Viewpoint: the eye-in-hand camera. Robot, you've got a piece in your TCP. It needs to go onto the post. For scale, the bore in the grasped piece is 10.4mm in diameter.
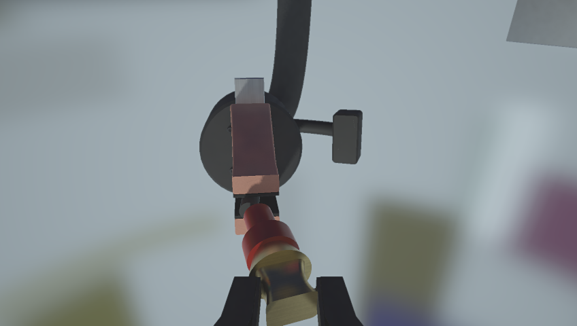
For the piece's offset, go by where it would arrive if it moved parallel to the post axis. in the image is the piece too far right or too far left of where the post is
too far right

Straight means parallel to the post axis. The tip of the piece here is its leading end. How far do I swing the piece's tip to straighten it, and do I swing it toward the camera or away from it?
7°, away from the camera

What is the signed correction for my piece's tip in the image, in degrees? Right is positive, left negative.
17°

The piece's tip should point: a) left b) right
b

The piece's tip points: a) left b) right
a
